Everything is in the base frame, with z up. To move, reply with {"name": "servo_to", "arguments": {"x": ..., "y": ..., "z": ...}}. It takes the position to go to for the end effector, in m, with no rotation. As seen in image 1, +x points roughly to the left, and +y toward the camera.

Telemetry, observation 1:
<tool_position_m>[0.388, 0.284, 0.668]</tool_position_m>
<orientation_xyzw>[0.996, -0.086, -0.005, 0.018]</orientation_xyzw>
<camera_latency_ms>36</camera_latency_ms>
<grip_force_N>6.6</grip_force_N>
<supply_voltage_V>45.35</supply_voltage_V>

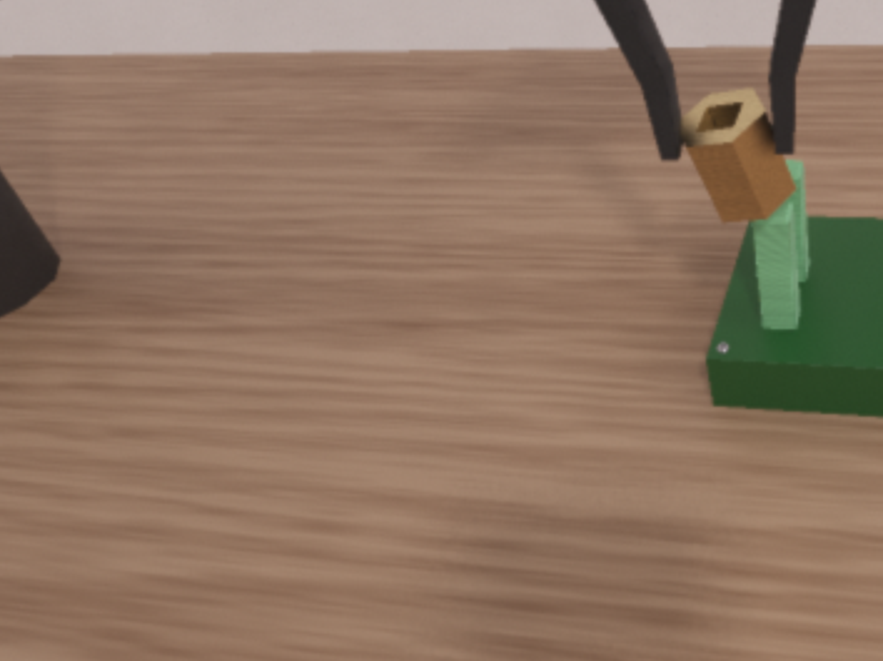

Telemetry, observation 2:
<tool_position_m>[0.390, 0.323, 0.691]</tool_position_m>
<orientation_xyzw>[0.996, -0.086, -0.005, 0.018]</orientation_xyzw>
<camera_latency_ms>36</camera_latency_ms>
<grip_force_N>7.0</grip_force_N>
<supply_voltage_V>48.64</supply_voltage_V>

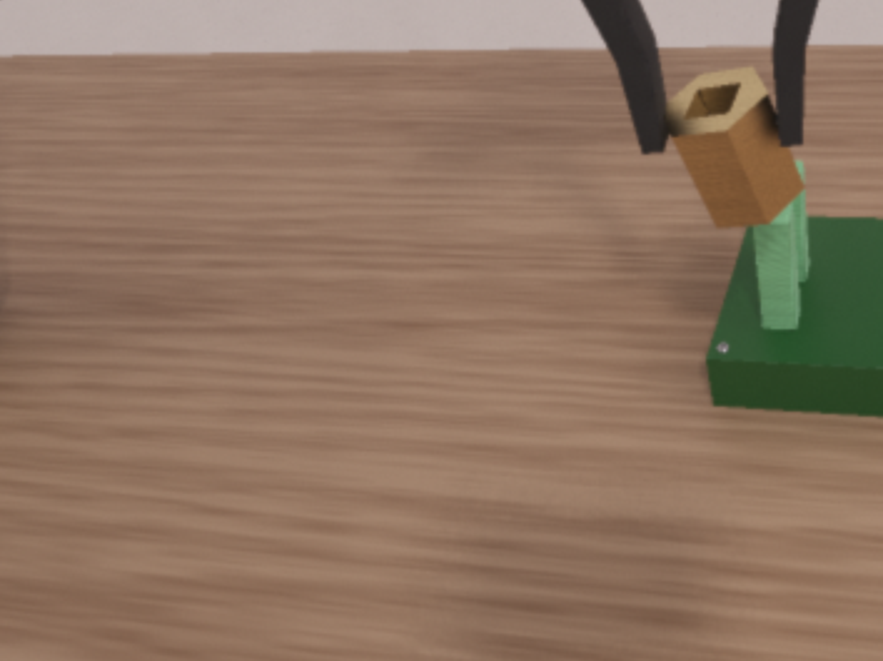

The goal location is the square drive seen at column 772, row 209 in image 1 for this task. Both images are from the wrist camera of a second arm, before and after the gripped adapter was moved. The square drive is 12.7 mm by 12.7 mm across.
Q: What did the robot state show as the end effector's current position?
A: [0.390, 0.323, 0.691]
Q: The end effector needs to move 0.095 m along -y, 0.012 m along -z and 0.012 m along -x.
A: {"name": "servo_to", "arguments": {"x": 0.378, "y": 0.228, "z": 0.679}}
